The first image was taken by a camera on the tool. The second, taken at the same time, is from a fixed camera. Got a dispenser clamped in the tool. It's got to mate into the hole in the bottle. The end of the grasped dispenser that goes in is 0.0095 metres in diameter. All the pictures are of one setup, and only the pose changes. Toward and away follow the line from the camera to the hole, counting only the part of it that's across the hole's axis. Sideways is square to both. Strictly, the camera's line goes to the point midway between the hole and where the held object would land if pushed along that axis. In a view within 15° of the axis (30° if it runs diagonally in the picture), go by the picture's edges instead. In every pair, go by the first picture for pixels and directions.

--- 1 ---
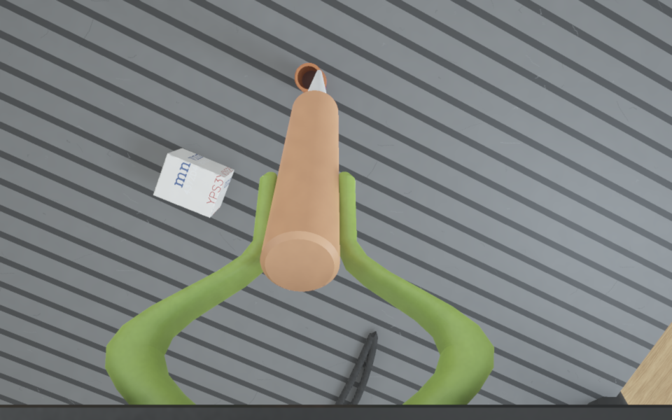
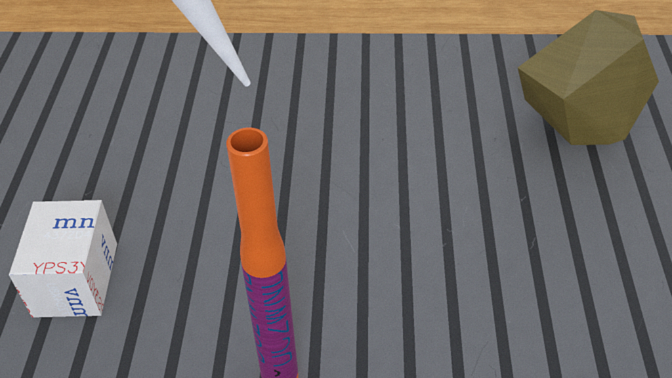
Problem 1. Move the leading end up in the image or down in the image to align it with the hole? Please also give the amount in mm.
down, 1.1 mm

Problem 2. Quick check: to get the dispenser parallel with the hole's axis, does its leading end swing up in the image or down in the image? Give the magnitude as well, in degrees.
down, 20°

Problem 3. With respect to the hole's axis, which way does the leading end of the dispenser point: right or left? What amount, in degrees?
right, 1°
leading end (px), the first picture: [319, 72]
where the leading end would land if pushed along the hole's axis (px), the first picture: [320, 75]

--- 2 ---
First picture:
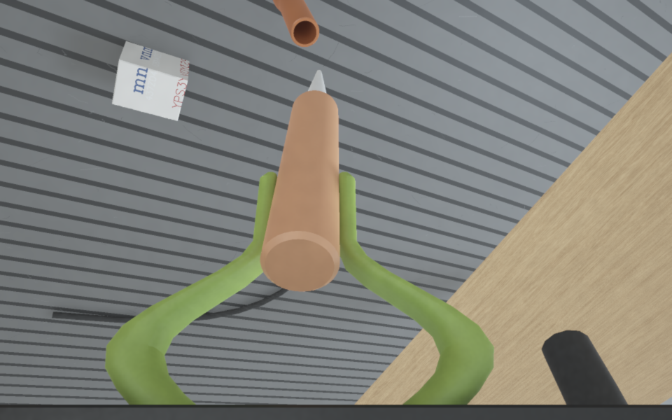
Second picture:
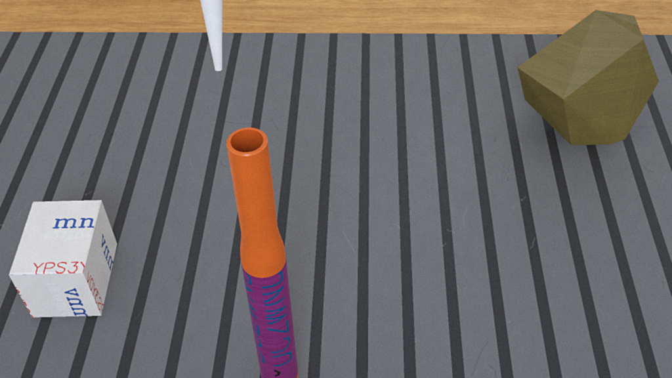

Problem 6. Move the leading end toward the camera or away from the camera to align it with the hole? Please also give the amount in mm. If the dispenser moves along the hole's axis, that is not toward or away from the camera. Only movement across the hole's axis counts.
toward, 5.0 mm

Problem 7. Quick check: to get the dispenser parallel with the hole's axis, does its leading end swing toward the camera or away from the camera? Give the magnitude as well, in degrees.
toward, 11°

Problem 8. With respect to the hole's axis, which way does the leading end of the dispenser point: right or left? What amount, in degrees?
right, 9°
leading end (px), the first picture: [319, 72]
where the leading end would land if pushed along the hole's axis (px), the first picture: [306, 44]

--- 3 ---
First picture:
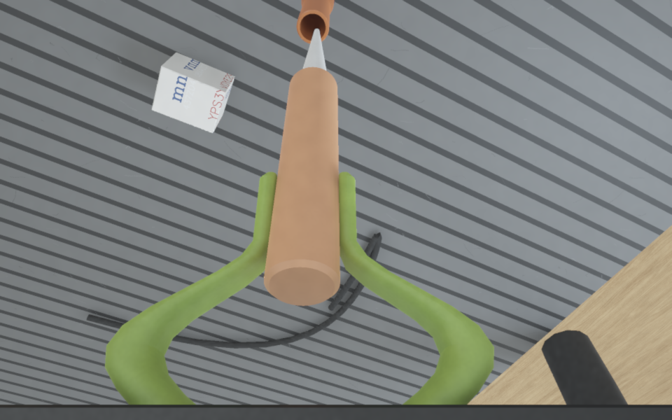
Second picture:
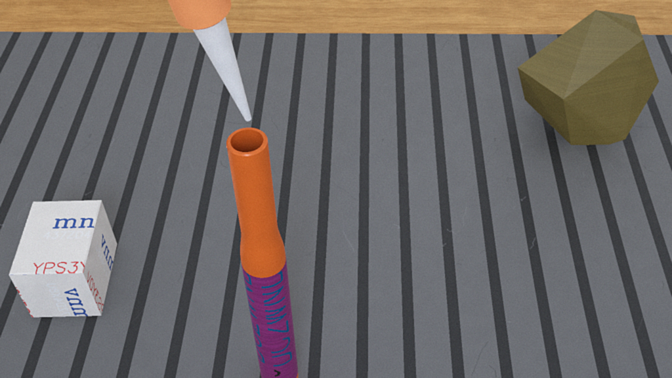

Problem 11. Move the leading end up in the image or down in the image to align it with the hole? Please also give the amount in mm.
down, 0.8 mm

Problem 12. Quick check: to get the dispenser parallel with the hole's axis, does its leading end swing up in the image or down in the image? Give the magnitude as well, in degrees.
down, 11°

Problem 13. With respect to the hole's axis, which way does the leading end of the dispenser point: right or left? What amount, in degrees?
0°
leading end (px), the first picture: [316, 31]
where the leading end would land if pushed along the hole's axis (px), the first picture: [317, 25]
